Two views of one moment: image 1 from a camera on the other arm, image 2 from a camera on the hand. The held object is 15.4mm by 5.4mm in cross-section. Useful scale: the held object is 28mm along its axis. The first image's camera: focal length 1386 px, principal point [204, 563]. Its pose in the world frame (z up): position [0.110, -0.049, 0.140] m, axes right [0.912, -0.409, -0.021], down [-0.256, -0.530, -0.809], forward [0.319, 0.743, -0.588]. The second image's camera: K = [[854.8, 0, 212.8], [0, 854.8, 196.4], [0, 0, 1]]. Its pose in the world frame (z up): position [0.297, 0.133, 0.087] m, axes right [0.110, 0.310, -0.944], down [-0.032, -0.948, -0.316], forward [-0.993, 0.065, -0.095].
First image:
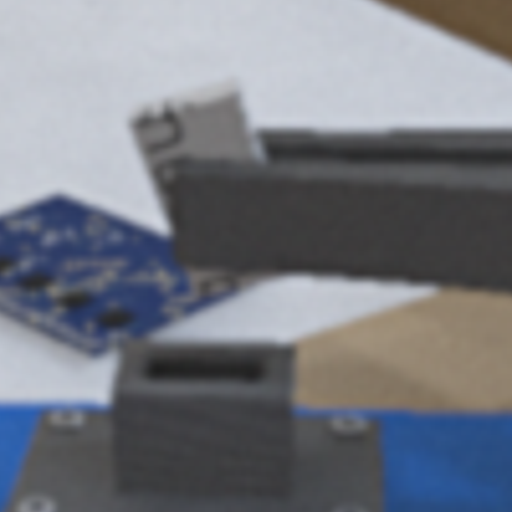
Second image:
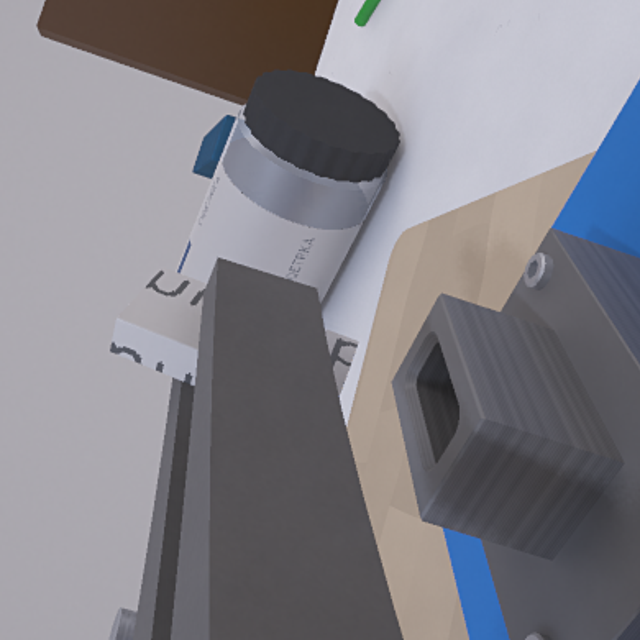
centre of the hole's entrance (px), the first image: [205, 365]
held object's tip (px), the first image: [245, 277]
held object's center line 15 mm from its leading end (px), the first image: [214, 188]
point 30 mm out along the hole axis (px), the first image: [201, 173]
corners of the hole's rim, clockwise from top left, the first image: [149, 351], [266, 353], [263, 379], [143, 376]
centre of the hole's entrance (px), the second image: [429, 397]
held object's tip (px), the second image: [342, 387]
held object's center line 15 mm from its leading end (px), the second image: [231, 344]
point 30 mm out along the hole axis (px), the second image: [218, 330]
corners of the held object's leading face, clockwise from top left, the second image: [359, 340], [348, 372], [323, 440], [336, 404]
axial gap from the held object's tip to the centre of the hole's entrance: 13.8 mm
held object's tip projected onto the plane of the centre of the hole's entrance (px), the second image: [443, 419]
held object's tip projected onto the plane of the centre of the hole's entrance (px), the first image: [246, 361]
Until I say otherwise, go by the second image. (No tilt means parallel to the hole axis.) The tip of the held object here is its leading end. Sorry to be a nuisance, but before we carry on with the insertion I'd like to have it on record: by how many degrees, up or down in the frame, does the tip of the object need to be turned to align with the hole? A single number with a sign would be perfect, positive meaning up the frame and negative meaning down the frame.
+3.7°
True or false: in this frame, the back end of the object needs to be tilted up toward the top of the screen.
False
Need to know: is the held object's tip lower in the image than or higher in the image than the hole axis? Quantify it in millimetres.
2.2 mm lower
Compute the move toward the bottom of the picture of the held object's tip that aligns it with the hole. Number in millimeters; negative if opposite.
-2.2
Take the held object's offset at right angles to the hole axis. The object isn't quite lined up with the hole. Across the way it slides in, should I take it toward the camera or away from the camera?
away
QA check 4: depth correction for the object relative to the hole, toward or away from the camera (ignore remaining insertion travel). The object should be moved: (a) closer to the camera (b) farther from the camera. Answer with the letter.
b
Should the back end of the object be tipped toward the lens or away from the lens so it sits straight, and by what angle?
Toward the lens, 17.7°
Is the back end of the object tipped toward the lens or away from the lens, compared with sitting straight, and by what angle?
Away from the lens, 17.7°
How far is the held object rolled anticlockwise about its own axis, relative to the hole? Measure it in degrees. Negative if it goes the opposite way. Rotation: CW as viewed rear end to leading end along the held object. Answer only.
0.0
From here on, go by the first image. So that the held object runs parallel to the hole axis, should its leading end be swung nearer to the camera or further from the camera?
nearer
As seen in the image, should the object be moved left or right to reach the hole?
Left
